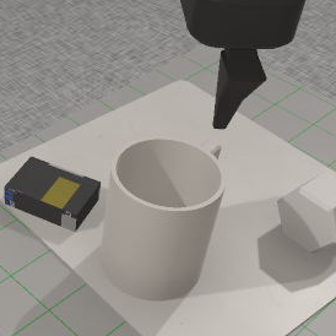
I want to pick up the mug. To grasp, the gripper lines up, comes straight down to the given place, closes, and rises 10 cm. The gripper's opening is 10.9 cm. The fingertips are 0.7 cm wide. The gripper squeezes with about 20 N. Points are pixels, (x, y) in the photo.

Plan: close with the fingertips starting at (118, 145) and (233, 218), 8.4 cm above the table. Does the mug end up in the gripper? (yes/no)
yes
